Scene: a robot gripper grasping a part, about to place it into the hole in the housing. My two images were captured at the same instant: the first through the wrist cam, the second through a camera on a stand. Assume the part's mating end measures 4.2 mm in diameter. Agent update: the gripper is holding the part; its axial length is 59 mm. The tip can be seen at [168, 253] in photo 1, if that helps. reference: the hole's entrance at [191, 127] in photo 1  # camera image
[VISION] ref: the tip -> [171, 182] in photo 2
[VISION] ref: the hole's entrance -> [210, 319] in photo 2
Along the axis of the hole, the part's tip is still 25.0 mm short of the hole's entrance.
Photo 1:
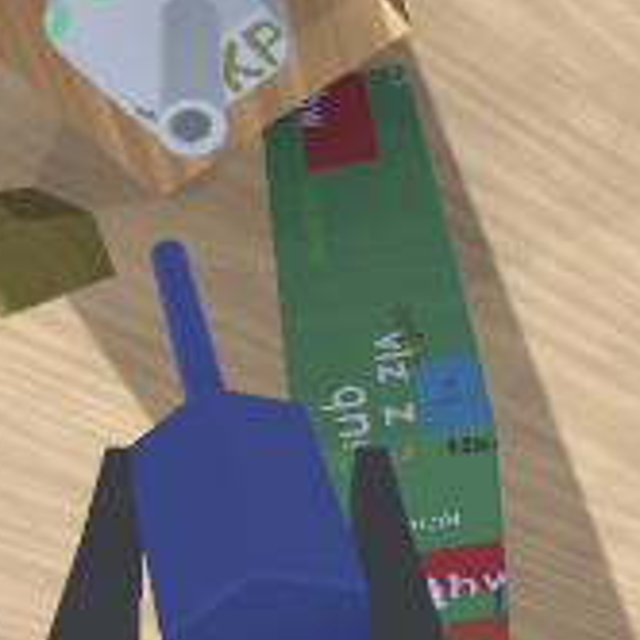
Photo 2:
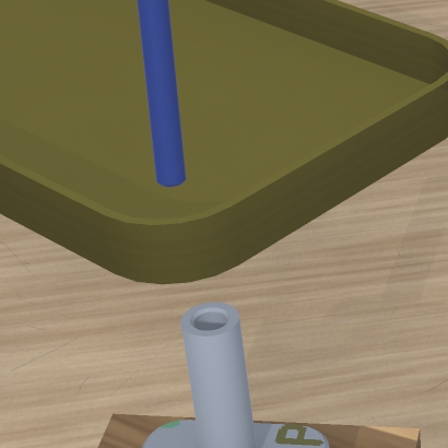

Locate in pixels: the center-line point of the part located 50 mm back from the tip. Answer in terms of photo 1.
[252, 571]
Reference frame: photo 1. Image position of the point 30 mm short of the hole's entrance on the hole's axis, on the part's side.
[196, 283]
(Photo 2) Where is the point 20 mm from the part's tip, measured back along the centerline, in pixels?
[157, 43]
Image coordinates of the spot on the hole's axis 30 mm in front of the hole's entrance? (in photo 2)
[184, 143]
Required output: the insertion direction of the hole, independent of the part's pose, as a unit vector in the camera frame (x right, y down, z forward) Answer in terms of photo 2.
[0.03, 0.82, 0.57]
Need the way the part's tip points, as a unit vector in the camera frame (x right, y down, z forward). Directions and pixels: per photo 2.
[0.03, 0.91, 0.41]
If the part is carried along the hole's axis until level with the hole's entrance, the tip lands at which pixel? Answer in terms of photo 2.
[193, 327]
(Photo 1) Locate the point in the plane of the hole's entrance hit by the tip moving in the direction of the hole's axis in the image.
[167, 127]
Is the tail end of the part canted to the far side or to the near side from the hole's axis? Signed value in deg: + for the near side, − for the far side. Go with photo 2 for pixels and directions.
-11
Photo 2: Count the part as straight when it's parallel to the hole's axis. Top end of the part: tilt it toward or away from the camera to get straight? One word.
toward
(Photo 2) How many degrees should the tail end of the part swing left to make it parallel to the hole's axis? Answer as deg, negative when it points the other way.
2
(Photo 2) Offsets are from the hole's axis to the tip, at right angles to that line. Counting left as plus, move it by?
-2.6 mm
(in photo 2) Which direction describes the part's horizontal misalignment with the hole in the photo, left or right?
Left
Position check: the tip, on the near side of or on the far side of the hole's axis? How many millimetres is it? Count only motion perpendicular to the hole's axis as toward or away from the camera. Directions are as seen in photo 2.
Near side, 1.5 mm
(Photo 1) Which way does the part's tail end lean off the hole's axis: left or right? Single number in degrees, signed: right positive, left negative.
8
